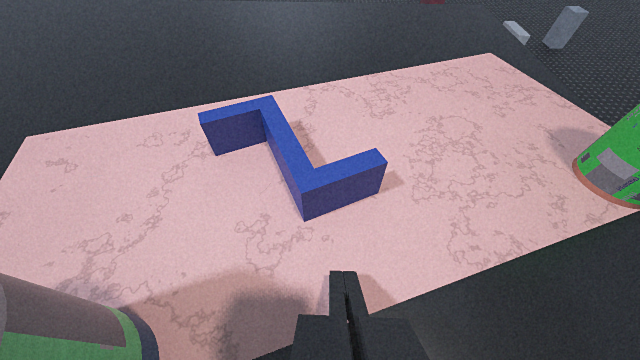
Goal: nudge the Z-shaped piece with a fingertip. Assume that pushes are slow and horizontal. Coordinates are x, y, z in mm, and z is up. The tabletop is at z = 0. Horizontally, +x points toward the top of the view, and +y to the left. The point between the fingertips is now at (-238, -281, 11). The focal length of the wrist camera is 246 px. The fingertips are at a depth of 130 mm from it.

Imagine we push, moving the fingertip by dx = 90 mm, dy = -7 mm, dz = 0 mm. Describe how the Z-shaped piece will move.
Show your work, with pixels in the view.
The push goes from (342, 282) to (344, 158).
In the view, it goes mostly up.
The center of mass is at (286, 152). Projected to the push's height, it's at (287, 157).
The push's line passes right of the center of mass.
Pushing up, right of the center of mass, turns it counterclockwise.
Answer: It slides, and turns counterclockwise by about 25° (seen from above).
